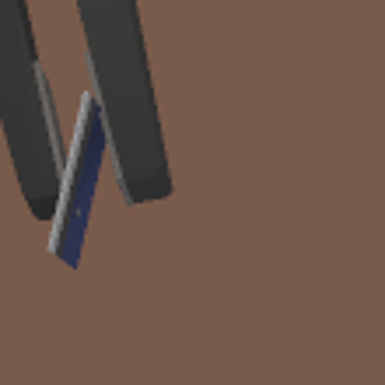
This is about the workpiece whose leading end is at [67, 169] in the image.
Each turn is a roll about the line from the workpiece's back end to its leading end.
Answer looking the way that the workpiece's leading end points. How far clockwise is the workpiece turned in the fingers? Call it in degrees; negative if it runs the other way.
-28

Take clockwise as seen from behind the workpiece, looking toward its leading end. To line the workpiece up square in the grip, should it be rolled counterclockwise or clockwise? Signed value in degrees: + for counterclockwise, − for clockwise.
-28

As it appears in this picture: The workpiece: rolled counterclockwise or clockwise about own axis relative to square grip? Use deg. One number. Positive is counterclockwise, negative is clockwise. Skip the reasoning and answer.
-28

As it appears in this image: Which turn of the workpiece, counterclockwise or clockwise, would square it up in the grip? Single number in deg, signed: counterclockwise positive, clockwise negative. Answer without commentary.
28
